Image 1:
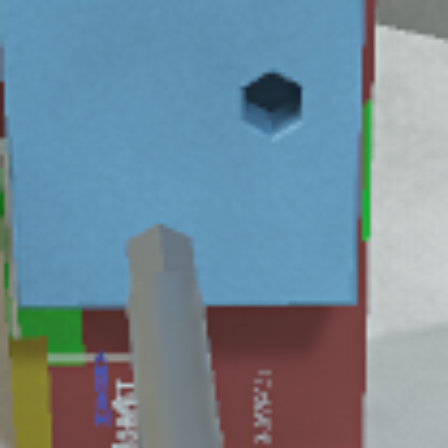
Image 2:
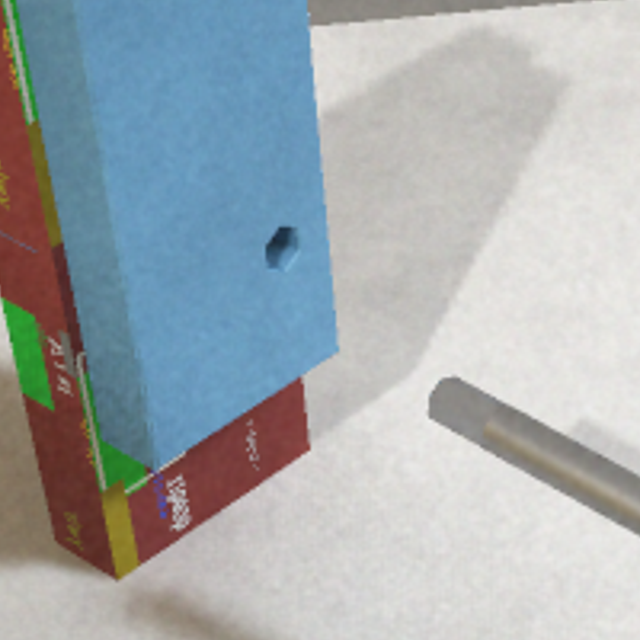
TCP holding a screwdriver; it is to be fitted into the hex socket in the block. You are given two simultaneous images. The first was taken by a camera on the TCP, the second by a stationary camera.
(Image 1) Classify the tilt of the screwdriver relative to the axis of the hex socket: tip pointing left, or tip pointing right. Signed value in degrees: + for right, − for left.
-3
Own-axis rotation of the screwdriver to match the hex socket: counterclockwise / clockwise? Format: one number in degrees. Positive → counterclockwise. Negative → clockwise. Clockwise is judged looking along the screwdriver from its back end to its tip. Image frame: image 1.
0
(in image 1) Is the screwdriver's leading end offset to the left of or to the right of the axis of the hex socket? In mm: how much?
12 mm left
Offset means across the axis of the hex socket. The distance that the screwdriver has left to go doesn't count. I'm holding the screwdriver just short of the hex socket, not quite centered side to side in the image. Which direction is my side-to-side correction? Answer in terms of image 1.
Rightward.
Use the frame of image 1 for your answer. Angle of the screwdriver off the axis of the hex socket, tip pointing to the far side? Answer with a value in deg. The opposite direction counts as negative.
-6
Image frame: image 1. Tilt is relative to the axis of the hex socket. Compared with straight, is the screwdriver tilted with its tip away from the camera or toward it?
It's tilted with its tip toward the camera.
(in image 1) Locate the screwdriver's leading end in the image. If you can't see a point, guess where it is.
(159,253)
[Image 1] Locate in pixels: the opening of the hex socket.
(272,105)
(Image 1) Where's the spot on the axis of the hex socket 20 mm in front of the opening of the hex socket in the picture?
(278,169)
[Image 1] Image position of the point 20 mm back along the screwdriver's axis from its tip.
(171,359)
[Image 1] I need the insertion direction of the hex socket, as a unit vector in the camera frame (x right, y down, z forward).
[-0.03, -0.54, 0.84]
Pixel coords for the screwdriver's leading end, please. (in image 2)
(440,395)
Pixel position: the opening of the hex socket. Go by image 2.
(283,249)
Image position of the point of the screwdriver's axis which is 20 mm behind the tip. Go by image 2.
(556,460)
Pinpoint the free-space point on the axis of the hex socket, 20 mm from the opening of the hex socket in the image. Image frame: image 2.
(381,297)
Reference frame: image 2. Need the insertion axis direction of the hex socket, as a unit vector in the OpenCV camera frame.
[-0.78, -0.45, 0.43]
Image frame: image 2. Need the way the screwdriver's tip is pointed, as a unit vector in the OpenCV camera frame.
[-0.81, -0.48, 0.33]
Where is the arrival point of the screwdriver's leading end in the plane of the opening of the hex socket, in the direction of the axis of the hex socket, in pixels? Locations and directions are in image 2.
(224,284)
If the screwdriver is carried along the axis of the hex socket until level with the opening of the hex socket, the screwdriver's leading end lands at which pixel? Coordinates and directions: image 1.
(162,106)
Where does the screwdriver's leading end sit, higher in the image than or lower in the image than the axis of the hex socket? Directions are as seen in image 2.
lower
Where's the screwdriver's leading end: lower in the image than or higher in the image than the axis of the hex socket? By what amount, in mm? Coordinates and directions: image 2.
9 mm lower
